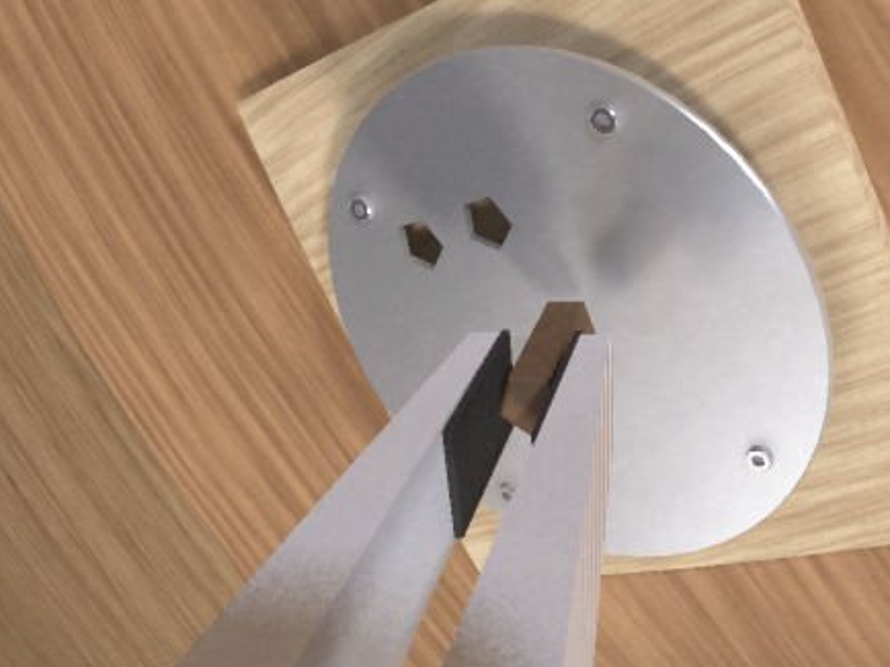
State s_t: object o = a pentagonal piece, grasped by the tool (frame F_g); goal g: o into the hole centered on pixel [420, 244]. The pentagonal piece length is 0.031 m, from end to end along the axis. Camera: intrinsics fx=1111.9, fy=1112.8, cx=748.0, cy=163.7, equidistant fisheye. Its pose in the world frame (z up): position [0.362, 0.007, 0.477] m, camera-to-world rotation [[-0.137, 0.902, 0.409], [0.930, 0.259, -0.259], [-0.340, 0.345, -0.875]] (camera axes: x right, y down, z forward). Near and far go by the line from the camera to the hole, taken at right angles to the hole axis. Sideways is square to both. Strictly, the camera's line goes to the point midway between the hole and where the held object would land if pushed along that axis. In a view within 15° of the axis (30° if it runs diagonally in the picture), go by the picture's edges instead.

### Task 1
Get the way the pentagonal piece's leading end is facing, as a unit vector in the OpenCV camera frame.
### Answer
[0.00, -0.21, 0.98]
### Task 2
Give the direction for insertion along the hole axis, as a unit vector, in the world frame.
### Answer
[0.00, 0.00, -1.00]
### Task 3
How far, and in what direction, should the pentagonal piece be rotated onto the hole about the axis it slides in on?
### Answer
22.3 degrees counterclockwise
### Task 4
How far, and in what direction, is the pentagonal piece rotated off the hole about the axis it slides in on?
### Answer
22.3 degrees clockwise
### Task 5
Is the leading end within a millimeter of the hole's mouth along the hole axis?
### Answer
No
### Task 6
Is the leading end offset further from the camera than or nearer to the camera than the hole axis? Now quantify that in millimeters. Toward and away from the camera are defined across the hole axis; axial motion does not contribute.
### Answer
22 mm nearer
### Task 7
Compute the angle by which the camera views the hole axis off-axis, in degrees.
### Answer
44.6
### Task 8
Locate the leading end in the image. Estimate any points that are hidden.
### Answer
[567, 324]
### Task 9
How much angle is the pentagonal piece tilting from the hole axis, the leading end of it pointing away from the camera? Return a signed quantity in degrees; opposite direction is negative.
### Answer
21.3
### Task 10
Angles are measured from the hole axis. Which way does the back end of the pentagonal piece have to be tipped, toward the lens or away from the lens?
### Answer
Away from the lens
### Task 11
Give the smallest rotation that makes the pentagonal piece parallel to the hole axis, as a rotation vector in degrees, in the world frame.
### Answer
[18, 13, 0]
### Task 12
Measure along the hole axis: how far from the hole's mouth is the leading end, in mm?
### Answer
8 mm
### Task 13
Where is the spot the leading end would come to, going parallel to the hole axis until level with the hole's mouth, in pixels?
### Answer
[591, 300]
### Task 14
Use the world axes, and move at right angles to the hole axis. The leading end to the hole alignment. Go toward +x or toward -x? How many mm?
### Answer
1 mm +x
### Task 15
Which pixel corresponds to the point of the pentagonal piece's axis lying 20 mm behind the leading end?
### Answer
[545, 373]
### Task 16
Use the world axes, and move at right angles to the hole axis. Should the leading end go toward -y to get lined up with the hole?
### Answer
Yes
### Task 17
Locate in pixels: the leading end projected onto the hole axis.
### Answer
[391, 265]
